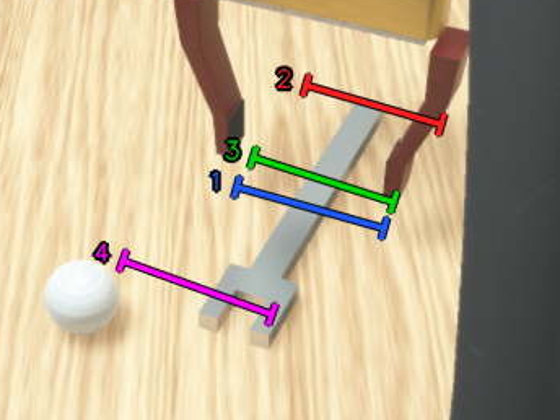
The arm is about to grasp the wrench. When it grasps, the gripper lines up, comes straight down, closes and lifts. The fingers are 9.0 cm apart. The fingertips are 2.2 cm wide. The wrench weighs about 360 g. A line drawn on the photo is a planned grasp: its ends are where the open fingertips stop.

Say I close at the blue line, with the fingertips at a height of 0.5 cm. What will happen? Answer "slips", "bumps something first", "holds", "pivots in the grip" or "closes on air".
holds
